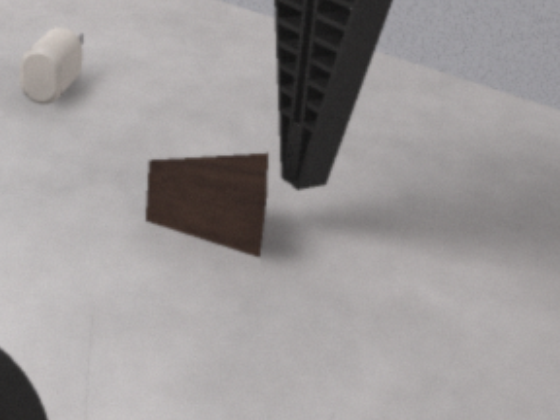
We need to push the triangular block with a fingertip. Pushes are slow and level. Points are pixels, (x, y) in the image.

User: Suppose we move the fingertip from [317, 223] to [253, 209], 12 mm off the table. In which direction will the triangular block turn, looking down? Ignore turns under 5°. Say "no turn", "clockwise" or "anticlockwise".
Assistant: no turn
